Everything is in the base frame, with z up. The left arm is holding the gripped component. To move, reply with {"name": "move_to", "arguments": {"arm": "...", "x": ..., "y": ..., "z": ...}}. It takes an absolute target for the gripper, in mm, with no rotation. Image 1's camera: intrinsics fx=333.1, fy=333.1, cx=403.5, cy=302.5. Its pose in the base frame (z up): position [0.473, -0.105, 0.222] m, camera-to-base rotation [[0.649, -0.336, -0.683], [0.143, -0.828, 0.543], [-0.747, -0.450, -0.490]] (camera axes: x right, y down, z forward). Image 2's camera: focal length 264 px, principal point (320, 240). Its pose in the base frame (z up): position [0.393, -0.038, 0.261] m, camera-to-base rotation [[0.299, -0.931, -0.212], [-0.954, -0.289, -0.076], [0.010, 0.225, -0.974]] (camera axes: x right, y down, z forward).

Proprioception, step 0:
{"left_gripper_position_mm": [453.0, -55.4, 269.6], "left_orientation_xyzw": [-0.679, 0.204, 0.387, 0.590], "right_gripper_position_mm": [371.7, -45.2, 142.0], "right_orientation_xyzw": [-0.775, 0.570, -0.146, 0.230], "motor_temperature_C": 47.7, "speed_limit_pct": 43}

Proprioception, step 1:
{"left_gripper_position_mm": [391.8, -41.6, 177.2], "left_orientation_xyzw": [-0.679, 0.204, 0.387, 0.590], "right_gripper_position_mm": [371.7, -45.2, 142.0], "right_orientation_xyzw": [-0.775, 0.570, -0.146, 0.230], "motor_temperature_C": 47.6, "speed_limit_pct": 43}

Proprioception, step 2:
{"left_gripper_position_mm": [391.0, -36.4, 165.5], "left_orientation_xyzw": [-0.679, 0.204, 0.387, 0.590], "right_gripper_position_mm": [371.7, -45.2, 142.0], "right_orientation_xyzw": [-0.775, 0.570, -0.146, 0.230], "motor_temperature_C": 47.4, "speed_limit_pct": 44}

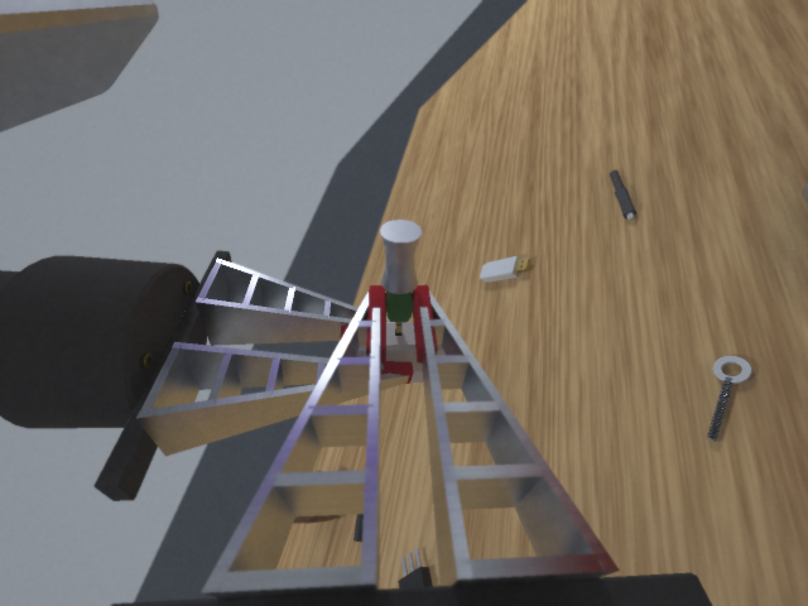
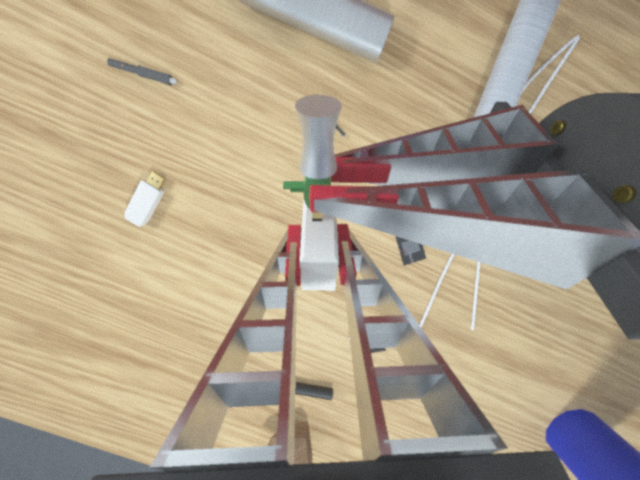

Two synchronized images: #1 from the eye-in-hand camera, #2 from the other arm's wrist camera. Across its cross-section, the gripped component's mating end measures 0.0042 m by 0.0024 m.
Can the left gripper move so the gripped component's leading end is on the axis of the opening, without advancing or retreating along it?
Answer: {"name": "move_to", "arguments": {"arm": "left", "x": 391.0, "y": -36.4, "z": 165.5}}
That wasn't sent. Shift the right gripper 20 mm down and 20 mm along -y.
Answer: {"name": "move_to", "arguments": {"arm": "right", "x": 371.7, "y": -65.2, "z": 122.0}}
